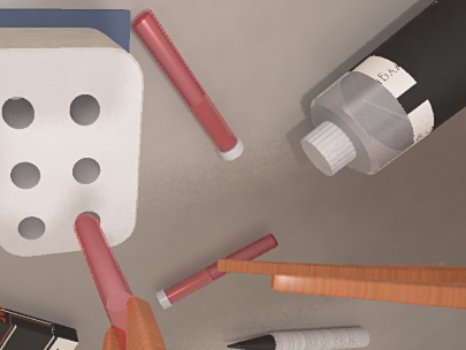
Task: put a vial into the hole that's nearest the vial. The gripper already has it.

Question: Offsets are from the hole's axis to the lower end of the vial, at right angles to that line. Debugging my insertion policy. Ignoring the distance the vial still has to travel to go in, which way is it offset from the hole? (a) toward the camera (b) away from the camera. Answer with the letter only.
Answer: a
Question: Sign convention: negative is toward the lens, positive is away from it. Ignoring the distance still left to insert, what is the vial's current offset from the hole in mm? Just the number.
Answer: -4
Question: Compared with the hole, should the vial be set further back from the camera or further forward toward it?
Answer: Further back
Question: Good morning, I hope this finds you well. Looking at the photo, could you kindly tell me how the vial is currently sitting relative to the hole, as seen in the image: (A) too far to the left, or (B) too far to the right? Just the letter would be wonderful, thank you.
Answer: A
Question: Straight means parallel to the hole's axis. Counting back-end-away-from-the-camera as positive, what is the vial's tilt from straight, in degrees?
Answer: 4 degrees
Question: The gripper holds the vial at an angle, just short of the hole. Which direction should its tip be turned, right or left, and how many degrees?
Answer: Right, 3 degrees
